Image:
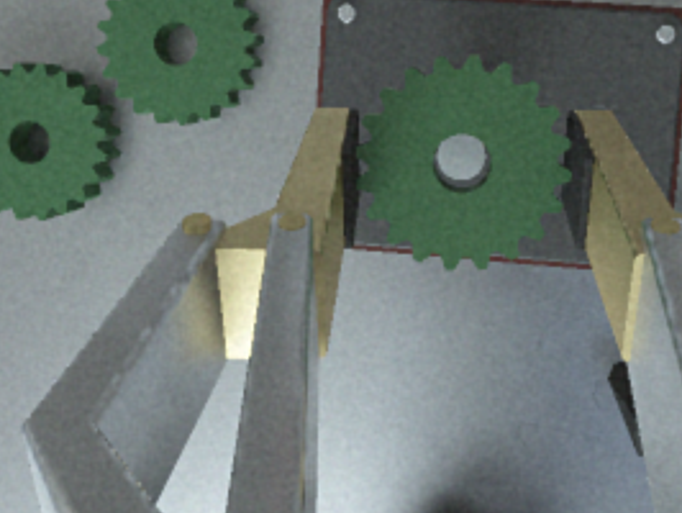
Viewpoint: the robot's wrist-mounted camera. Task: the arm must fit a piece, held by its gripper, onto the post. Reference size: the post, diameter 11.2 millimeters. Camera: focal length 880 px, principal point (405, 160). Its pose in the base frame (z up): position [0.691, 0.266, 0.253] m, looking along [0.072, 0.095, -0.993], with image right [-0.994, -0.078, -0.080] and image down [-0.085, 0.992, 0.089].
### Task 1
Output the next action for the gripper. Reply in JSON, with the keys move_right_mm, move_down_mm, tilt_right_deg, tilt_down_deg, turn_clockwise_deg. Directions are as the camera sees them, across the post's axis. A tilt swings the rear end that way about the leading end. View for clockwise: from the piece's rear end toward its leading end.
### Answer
{"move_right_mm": -0.4, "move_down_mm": 0.2, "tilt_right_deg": 0, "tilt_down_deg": 0, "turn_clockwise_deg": 0}
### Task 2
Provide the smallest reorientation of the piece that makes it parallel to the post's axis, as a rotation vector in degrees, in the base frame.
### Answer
[0, 0, 0]
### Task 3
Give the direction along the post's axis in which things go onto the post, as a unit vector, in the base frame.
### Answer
[0.00, 0.00, -1.00]
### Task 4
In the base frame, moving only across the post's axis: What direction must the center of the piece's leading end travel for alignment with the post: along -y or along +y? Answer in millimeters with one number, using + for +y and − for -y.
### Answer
0.3
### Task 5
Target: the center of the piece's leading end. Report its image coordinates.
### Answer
(462, 159)
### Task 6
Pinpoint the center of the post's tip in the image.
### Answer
(461, 156)
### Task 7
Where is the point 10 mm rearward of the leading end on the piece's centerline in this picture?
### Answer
(461, 163)
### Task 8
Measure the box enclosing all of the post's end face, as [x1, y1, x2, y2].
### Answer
[437, 132, 485, 180]
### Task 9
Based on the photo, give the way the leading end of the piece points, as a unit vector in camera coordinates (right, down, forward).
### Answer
[0.08, -0.09, 0.99]
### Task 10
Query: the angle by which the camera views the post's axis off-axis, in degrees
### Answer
5°
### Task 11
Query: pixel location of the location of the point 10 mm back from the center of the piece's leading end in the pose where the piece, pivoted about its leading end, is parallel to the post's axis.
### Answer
(461, 163)
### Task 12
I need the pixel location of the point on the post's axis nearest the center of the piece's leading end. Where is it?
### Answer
(460, 160)
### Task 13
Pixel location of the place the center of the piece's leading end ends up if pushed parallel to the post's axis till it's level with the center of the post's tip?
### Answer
(463, 155)
